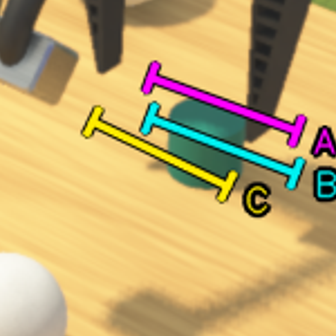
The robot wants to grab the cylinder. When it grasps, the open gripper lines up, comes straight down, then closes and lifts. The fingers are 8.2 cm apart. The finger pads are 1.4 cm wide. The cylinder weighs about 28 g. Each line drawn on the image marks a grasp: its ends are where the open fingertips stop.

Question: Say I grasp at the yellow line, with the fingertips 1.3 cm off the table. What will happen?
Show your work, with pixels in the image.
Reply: Open fingertips: (92, 121) and (227, 186)
Way in: clear.
The fingers overlap it by 1.7 cm from their tips.
They only catch its edge, so the first finger pushes it aside.
Answer: A finger catches its edge, and pushes it aside.
